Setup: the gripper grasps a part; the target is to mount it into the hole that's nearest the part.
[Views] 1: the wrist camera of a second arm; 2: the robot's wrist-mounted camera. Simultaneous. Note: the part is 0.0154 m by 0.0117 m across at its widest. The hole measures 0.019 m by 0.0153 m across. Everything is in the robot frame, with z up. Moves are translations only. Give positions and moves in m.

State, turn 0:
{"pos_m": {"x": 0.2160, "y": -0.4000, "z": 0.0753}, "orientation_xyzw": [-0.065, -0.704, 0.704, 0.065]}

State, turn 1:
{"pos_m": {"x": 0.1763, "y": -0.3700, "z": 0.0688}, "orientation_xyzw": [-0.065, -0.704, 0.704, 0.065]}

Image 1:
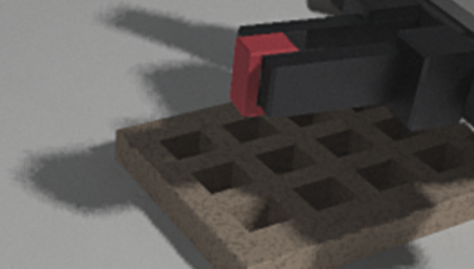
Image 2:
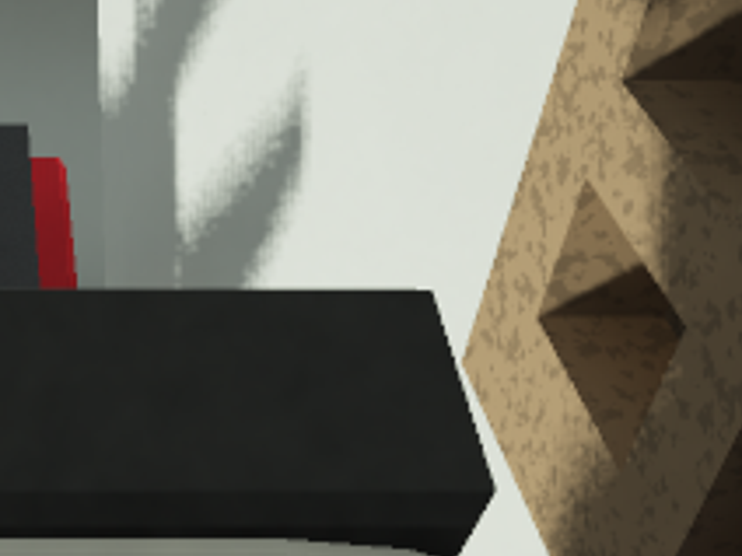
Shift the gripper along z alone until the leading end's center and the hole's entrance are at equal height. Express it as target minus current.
{"x": 0.0000, "y": 0.0000, "z": -0.0430}
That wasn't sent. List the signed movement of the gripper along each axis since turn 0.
{"x": -0.0397, "y": 0.0300, "z": -0.0065}
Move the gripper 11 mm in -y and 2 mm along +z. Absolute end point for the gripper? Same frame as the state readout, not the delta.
{"x": 0.1763, "y": -0.3810, "z": 0.0708}
